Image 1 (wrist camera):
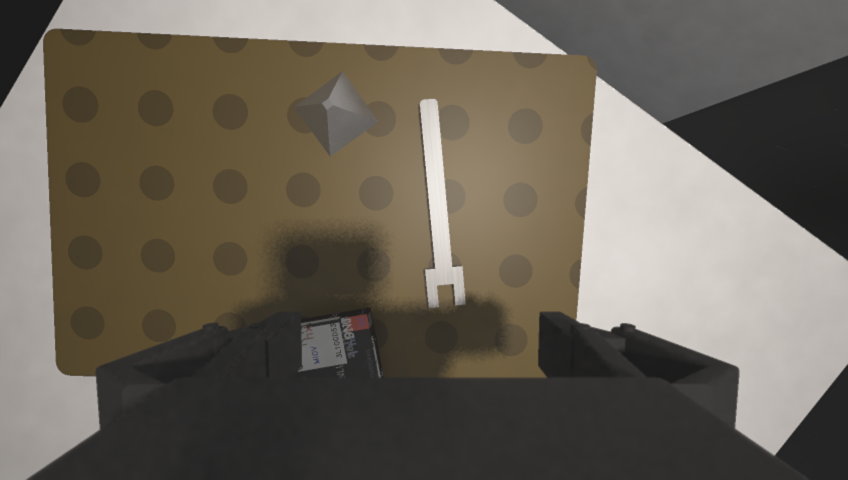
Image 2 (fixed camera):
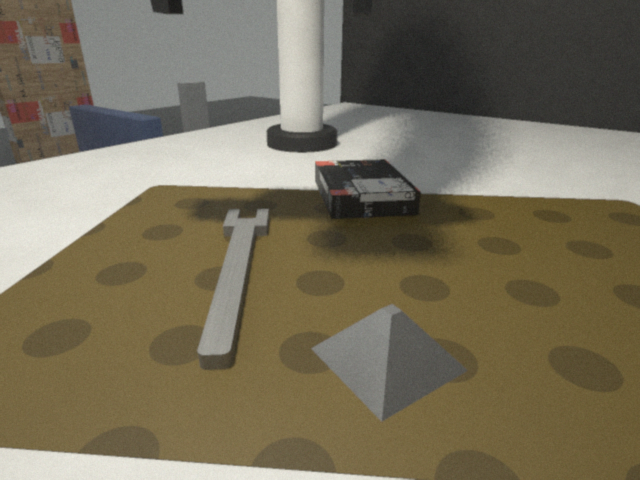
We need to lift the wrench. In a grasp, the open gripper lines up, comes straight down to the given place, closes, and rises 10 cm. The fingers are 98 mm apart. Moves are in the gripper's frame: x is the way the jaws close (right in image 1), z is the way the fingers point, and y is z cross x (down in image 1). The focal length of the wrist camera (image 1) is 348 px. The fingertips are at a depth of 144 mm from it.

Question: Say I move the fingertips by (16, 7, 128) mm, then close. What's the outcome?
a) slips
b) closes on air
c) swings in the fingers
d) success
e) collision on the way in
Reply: d

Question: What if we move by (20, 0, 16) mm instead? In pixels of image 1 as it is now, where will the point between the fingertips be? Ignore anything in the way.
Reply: (463, 326)

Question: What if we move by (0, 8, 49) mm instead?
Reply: (420, 320)
